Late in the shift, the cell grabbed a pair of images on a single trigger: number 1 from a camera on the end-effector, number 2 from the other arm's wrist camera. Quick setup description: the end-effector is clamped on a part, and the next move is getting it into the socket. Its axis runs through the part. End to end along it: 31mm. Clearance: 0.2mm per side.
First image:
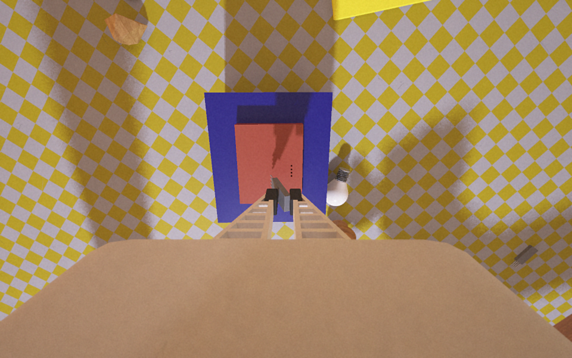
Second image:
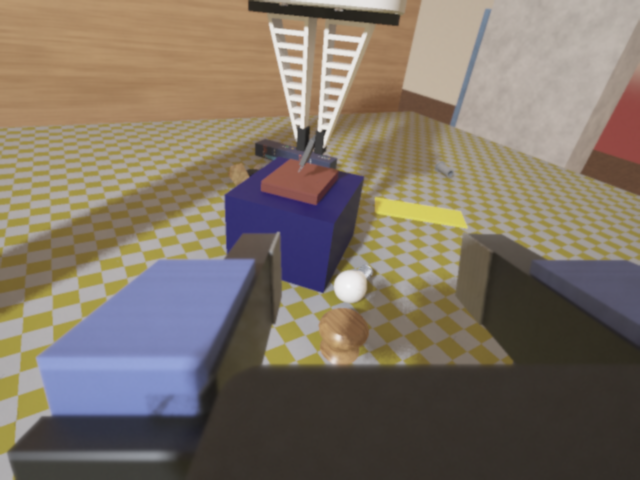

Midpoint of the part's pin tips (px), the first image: (270, 180)
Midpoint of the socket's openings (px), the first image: (291, 170)
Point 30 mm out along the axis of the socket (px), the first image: (293, 185)
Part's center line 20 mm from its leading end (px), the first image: (280, 194)
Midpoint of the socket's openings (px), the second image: (318, 181)
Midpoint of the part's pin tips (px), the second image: (300, 169)
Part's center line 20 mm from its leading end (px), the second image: (309, 150)
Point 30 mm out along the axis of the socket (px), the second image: (322, 144)
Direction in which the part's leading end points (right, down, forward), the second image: [-0.38, 0.62, 0.69]
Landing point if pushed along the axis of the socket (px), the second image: (299, 178)
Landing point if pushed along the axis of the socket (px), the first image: (271, 176)
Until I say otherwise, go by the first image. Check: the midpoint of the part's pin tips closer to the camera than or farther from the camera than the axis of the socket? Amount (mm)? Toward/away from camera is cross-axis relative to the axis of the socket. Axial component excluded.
4.1 mm farther
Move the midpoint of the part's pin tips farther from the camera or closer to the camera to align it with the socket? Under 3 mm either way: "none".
Closer
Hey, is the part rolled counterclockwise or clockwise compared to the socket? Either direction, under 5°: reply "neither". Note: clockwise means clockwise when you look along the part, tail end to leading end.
neither
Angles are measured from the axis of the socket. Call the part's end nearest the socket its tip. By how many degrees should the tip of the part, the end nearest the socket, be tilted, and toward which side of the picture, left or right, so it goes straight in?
19.7° to the right
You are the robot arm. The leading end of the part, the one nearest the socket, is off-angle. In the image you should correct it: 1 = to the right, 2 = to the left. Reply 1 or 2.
1
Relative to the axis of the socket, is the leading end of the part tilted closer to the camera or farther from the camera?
Closer
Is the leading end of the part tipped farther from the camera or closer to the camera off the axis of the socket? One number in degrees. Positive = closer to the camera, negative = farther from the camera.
8.9
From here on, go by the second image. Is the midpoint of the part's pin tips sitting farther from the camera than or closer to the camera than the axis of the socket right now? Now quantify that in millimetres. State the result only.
0.5 mm farther
